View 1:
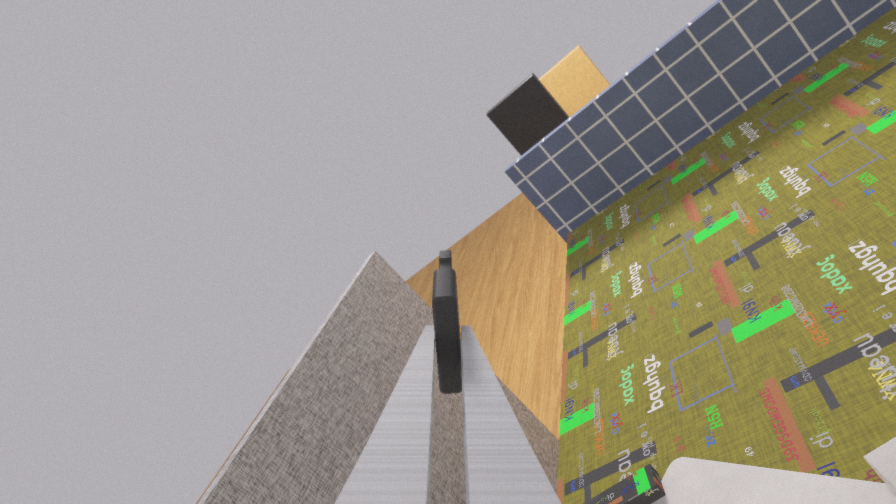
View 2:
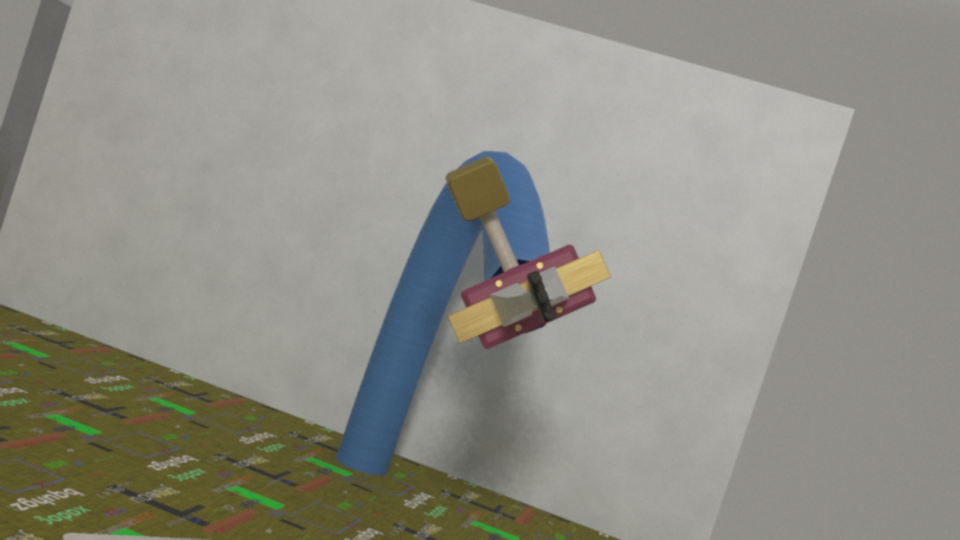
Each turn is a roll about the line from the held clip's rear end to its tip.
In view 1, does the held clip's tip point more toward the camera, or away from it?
Away

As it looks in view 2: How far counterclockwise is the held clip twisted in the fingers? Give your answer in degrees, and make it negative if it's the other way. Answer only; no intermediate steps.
-4

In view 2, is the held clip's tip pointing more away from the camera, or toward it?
Toward

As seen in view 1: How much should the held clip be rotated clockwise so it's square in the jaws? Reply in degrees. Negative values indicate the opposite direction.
4

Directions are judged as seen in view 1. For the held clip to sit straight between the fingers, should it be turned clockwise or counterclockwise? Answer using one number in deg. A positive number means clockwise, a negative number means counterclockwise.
4
